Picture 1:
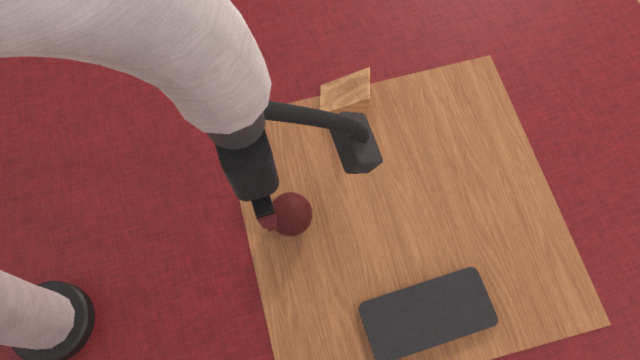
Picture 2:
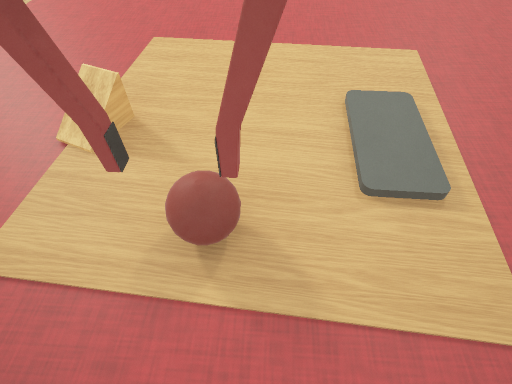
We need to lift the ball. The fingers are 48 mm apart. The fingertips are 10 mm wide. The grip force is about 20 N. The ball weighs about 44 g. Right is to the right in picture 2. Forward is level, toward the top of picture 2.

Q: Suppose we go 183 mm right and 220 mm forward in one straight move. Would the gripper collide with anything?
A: No
